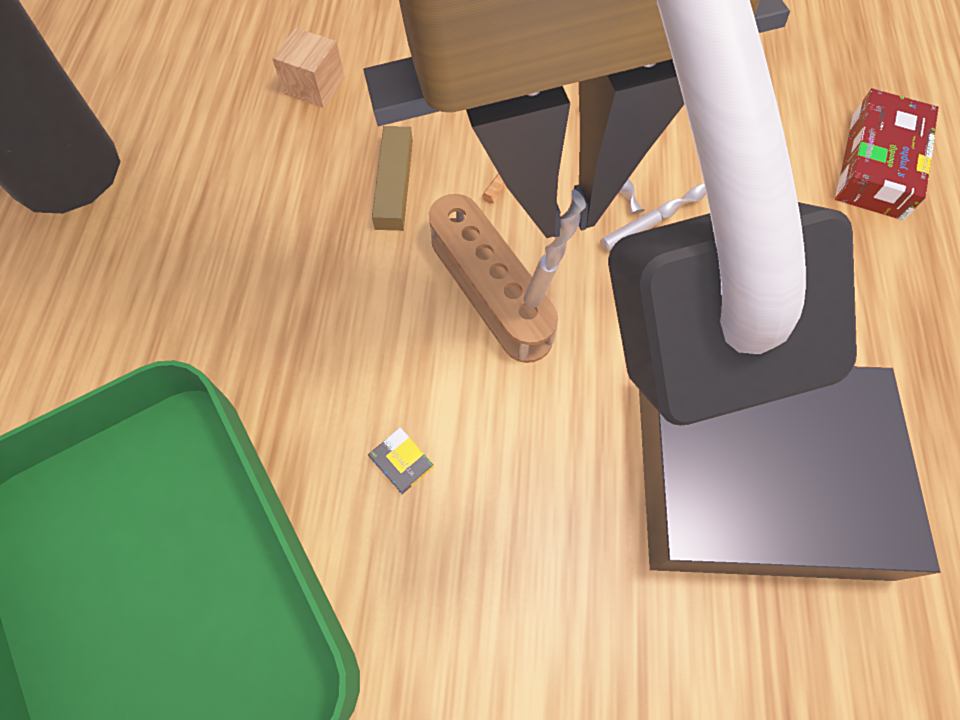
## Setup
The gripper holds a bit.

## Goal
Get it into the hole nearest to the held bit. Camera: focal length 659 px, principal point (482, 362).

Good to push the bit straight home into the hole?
Not yet. Swing the bit's top 7 degrees left and 3 degrees farther from the camera, pivoting on its lower end. Move the bit 1.0 mm left. Then slide it straight in.
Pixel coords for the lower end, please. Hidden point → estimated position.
(531, 300)
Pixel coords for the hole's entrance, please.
(528, 311)
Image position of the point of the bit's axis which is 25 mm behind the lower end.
(542, 277)
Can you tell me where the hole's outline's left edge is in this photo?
(518, 309)
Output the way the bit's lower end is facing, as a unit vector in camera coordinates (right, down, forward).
[-0.13, 0.34, 0.93]
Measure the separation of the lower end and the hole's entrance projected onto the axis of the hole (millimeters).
10.7
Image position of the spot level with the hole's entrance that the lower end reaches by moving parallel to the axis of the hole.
(530, 310)
